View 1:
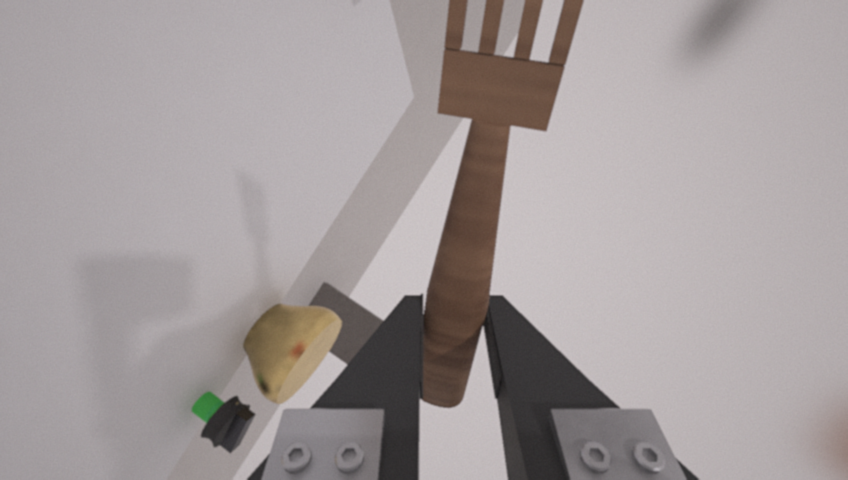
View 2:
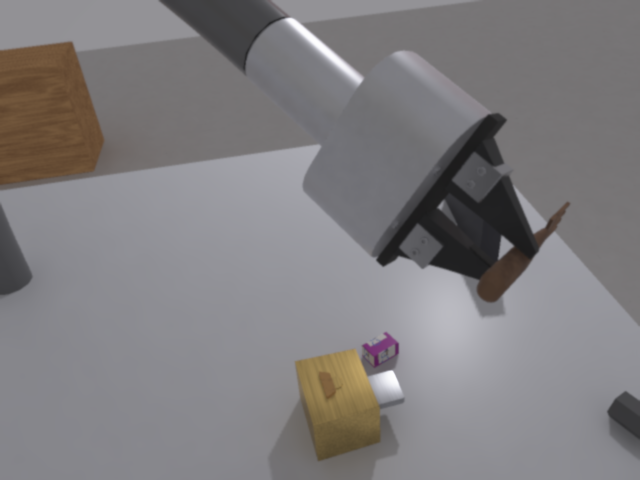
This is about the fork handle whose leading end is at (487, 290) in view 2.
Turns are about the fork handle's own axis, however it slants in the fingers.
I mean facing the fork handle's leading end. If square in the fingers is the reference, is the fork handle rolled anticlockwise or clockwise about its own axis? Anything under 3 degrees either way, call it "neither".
anticlockwise

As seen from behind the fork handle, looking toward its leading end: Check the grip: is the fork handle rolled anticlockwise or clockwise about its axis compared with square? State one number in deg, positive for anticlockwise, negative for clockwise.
-14
